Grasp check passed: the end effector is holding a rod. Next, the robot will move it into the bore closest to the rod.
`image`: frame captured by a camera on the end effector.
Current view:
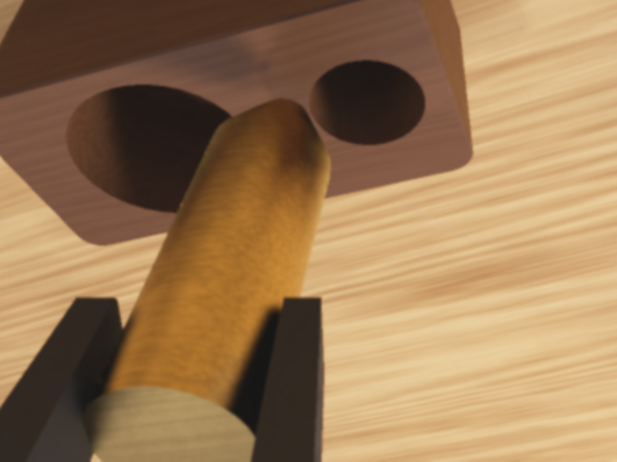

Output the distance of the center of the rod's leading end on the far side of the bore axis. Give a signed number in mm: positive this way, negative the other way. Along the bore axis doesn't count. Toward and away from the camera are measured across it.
-2.8
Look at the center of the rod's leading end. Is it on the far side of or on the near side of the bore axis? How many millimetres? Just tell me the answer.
near side, 2.8 mm
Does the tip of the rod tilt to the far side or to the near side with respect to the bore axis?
far side
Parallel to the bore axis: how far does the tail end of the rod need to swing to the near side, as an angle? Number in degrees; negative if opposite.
-9
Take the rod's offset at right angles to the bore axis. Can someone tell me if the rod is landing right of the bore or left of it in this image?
It's landing left of it.
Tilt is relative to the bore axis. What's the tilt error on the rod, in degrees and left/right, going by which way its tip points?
6° right
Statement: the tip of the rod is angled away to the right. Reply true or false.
true
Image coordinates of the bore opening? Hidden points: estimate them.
[367, 104]
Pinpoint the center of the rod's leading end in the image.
[284, 120]
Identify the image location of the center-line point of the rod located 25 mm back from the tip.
[262, 182]
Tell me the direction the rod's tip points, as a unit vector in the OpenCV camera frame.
[0.09, -0.58, 0.81]
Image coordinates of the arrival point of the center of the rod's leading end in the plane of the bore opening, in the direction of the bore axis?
[288, 90]
